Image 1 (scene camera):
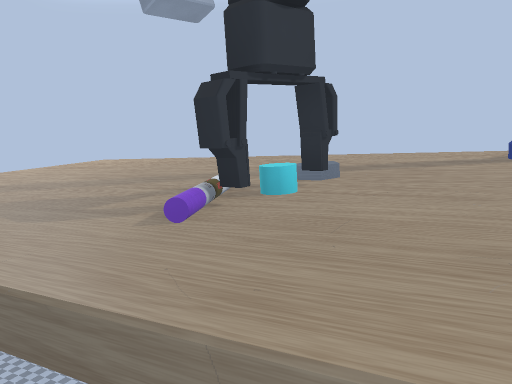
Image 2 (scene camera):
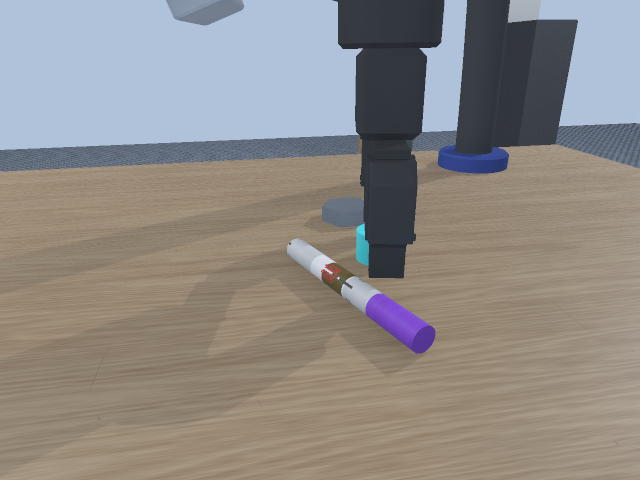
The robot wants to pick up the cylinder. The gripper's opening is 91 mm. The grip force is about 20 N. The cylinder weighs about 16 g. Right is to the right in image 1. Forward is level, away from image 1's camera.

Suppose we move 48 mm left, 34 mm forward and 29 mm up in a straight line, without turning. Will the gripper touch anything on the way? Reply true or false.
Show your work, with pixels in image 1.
Path of the gripper's tip: (279, 177) to (222, 144)
Height above the table: 13 mm to 42 mm
Nothing is in the way.
Answer: false
